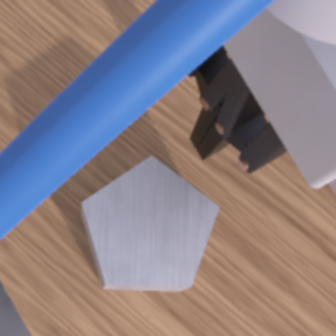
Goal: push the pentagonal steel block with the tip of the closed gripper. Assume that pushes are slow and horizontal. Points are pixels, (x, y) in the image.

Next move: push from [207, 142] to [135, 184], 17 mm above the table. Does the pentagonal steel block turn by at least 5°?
Yes.
